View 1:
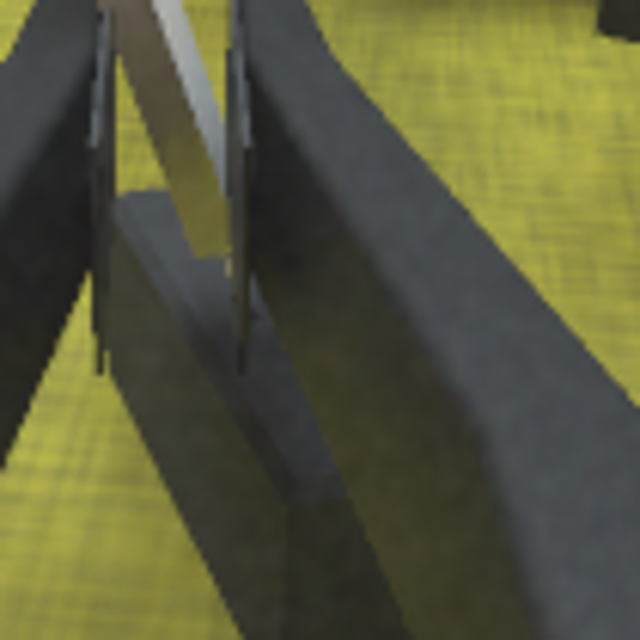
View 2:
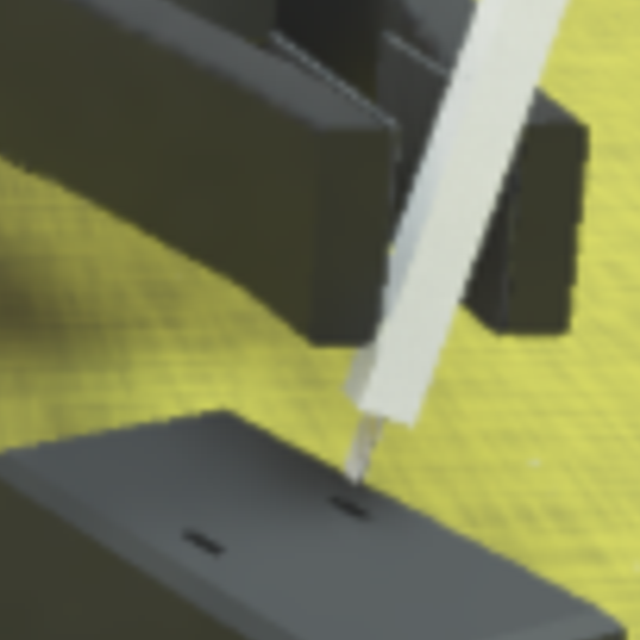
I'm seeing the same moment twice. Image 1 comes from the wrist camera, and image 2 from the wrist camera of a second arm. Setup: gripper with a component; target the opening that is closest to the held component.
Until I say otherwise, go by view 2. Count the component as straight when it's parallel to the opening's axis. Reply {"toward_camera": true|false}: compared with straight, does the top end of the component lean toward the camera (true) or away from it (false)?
{"toward_camera": false}

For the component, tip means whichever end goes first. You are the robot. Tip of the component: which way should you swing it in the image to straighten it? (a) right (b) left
a

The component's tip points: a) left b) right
a

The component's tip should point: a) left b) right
b
